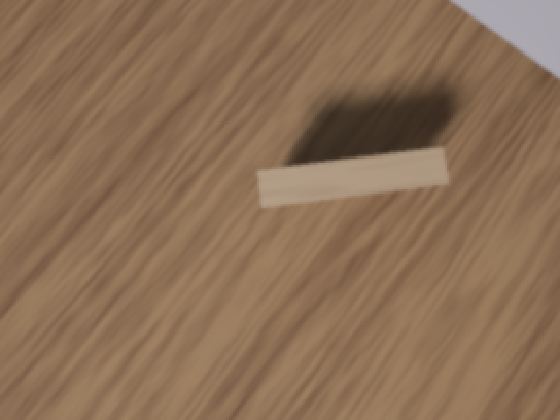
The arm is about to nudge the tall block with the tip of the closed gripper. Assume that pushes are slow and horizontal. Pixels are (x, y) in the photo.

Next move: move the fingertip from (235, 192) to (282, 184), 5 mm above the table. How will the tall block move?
It slides along with almost no turn.
